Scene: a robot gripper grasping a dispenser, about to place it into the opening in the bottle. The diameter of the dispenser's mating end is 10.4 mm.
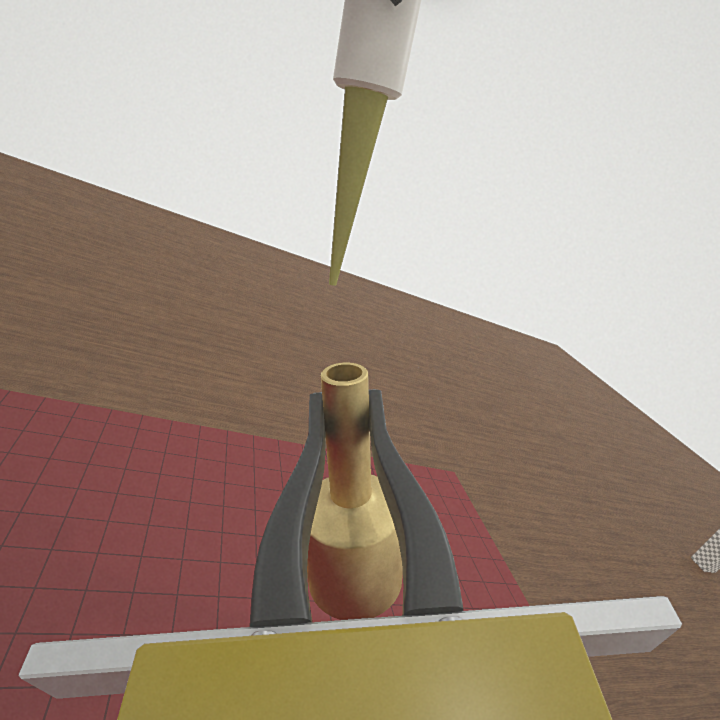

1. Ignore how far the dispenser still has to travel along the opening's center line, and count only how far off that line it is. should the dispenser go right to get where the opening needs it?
yes
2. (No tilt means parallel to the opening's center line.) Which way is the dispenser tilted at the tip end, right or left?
Left
